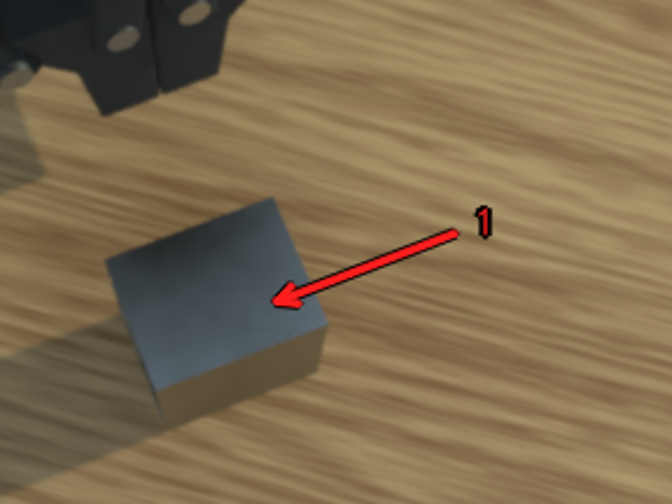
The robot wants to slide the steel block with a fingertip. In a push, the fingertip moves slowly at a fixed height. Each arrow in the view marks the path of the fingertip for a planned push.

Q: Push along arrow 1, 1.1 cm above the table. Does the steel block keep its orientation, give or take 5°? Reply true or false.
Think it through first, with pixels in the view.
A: The push goes from (454, 233) to (277, 301).
In the view, it goes mostly left.
The center of mass is at (217, 319). Projected to the push's height, it's at (217, 324).
The push's line passes through the center of mass.
Pushing left, through the center of mass, slides it with almost no turn.
Answer: true
